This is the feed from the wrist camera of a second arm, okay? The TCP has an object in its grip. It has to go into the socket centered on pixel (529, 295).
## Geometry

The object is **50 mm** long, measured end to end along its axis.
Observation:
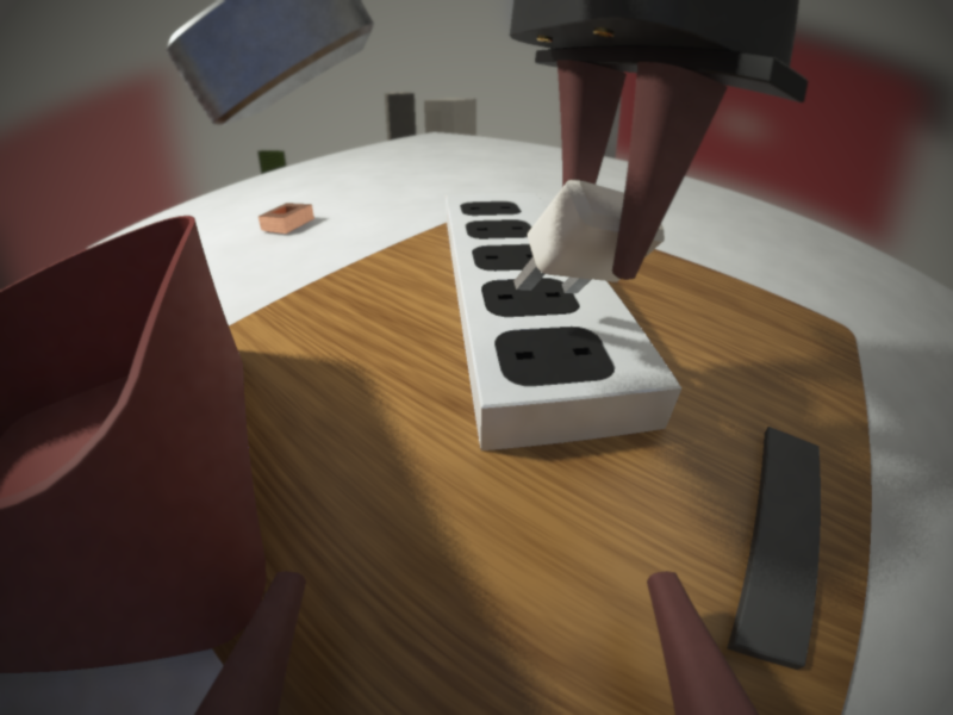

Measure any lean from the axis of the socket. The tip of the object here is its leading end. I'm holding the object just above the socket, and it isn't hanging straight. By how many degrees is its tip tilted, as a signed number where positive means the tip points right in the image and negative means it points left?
-26°
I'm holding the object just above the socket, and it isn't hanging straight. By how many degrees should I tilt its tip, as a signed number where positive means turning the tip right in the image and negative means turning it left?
26°
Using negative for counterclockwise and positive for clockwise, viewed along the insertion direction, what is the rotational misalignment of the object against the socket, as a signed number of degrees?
-10°
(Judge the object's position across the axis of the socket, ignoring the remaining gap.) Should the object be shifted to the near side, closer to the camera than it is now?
No
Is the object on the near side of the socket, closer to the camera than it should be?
Yes
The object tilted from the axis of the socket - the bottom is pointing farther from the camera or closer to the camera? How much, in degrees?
Farther, 23°
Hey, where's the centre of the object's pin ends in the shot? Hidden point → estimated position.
[546, 287]
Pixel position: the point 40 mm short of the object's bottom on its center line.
[606, 224]
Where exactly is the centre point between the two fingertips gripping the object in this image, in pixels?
[594, 253]
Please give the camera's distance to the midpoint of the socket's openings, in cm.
19.1 cm
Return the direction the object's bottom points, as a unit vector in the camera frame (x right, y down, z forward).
[-0.37, 0.40, 0.84]
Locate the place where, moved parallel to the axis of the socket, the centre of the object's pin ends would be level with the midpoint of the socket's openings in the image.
[542, 321]
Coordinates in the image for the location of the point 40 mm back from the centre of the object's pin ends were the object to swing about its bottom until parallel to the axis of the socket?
[554, 187]
